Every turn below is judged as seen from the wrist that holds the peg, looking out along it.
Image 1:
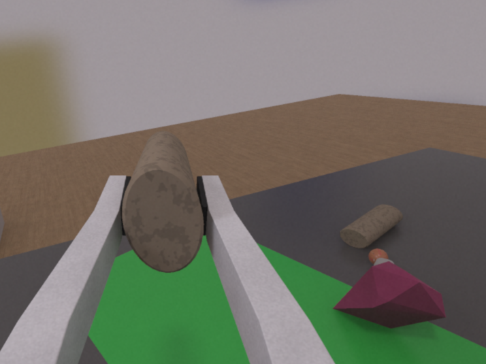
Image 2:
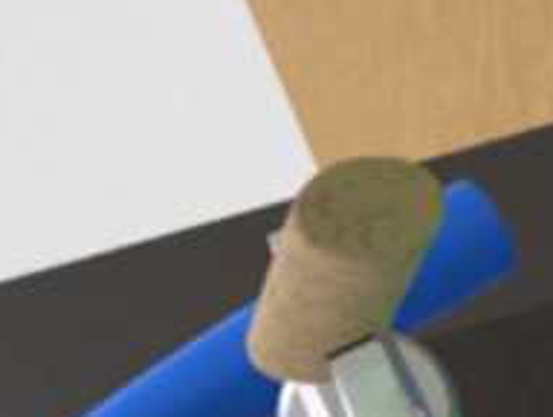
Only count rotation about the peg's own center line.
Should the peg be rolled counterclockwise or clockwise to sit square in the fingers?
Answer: Clockwise
